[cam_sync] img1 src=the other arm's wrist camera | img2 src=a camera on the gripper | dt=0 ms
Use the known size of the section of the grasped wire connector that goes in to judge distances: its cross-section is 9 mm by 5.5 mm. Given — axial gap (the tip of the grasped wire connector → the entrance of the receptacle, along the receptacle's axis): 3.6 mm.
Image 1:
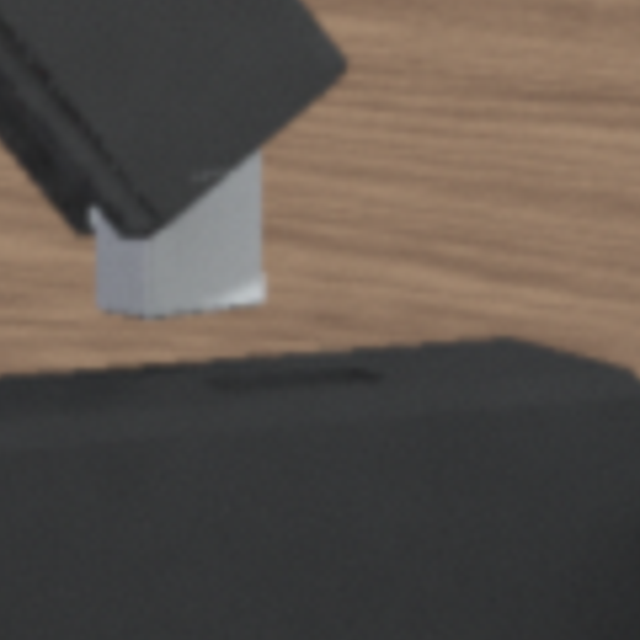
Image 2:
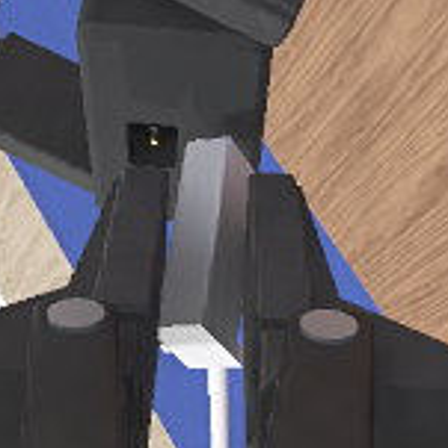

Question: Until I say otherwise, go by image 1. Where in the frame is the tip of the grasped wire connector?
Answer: (180, 308)
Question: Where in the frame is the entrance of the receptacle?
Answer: (291, 379)
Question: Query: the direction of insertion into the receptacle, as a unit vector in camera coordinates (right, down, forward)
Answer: [0.04, 1.00, 0.08]
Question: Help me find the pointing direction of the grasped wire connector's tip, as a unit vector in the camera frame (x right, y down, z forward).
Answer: [0.02, 0.99, 0.13]
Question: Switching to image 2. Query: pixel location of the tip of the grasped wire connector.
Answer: (223, 158)
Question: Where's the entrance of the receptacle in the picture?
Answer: (152, 146)
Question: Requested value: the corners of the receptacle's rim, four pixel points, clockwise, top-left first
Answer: (125, 121), (178, 125), (178, 169), (127, 165)
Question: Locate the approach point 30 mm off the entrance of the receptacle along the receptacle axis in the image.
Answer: (120, 387)
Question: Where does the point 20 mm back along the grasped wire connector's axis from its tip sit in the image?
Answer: (199, 320)
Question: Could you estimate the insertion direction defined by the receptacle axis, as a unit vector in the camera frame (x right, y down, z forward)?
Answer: [0.08, -0.81, 0.58]
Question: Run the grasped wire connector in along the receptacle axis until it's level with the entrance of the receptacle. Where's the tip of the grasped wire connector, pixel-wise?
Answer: (225, 132)
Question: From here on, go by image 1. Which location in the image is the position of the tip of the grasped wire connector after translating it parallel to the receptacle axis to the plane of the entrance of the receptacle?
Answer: (183, 367)
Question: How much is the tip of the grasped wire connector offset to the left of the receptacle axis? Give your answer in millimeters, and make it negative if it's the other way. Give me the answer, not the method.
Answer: 6
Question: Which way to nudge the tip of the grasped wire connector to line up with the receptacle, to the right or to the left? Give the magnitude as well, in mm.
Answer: Right, 6 mm
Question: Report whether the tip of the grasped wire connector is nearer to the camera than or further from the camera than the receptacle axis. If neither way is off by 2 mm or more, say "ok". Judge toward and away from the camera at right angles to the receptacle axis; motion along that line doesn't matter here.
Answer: Further
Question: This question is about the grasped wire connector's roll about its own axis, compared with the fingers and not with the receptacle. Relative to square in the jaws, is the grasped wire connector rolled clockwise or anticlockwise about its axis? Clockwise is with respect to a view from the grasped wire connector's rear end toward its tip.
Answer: Anticlockwise
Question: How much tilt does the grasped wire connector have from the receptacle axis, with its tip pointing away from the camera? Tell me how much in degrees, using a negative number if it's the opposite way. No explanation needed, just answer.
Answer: 2.8
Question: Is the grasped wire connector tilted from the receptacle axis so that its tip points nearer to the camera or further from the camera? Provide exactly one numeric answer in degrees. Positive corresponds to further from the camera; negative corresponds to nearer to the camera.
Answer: 2.8
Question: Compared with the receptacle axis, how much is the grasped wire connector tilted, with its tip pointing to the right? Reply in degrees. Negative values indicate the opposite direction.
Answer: -1.2
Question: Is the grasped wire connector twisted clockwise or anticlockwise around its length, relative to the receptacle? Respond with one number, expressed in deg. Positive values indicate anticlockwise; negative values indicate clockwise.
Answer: 25.3
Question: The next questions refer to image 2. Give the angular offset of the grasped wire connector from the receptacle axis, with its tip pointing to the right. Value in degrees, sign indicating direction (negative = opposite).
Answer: 2.9
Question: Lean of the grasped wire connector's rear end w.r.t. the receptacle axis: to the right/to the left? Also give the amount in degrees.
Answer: Left, 2.9 deg
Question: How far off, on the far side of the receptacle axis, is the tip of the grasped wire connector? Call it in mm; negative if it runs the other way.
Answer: -5
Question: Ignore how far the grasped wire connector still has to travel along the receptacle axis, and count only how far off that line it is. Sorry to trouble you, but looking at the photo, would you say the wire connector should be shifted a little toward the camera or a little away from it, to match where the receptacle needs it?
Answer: away
